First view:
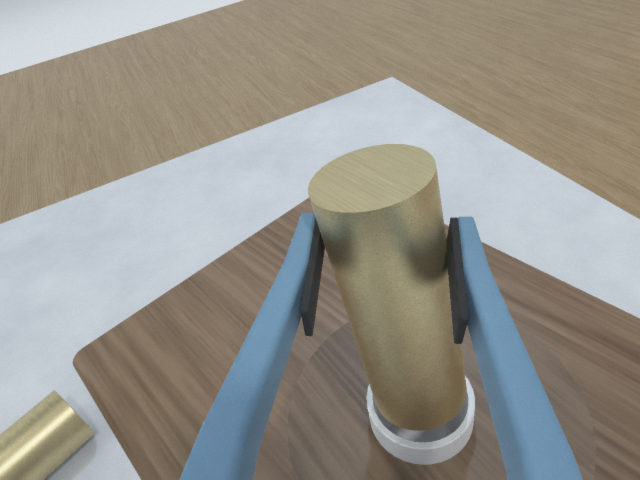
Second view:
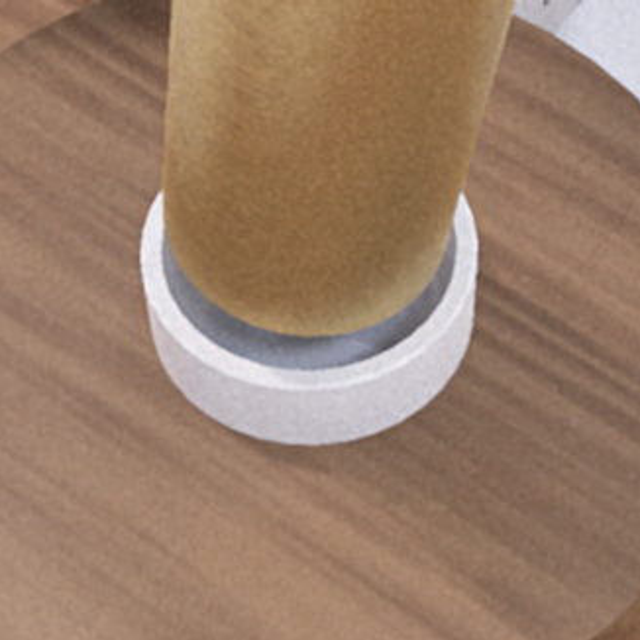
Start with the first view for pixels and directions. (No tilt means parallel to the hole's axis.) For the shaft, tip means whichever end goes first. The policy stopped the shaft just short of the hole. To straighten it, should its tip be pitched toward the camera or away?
Its tip should be pitched away from the camera.
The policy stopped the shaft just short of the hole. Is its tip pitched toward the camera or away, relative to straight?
Its tip is pitched toward the camera.
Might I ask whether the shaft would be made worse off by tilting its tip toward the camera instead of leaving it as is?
Yes
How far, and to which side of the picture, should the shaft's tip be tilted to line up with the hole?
6° to the left
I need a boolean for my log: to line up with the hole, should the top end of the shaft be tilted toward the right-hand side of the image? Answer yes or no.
yes
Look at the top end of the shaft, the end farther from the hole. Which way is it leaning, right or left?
Left
